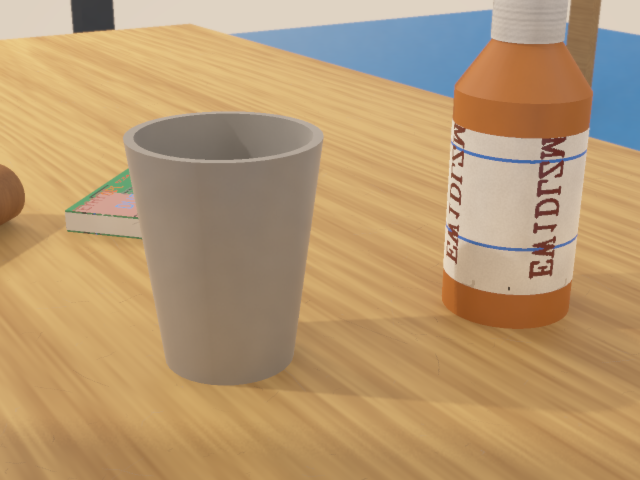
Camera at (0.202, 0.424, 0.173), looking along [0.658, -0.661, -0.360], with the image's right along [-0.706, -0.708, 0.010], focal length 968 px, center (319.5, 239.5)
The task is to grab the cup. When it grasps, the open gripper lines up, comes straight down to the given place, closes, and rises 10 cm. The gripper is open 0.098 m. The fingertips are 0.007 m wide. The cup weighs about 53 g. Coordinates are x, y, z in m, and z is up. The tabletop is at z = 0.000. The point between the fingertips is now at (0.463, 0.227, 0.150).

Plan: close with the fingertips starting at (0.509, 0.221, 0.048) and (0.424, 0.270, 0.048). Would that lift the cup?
No.
